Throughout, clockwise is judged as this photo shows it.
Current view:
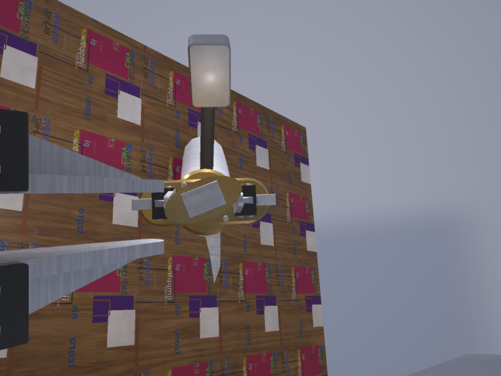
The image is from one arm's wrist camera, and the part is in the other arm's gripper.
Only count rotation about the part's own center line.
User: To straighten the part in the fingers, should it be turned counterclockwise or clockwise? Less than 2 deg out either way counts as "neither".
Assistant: Clockwise
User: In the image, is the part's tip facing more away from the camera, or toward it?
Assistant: Toward
